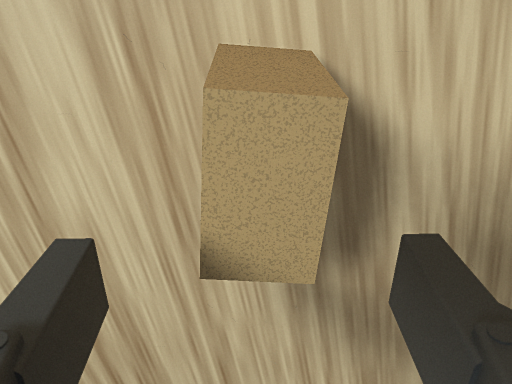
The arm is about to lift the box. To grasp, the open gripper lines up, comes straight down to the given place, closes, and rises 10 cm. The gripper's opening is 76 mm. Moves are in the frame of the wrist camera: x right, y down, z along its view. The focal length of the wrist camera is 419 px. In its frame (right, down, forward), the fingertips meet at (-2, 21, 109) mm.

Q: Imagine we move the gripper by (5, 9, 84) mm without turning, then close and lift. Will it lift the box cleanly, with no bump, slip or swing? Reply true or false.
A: false

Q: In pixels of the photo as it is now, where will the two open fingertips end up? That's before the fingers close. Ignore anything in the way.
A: (179, 258) and (344, 256)

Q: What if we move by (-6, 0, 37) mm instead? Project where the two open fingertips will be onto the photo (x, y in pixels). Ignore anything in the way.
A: (125, 253) and (342, 250)

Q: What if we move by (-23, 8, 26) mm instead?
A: (61, 282) and (297, 279)

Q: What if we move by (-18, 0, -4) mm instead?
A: (21, 278) and (327, 274)
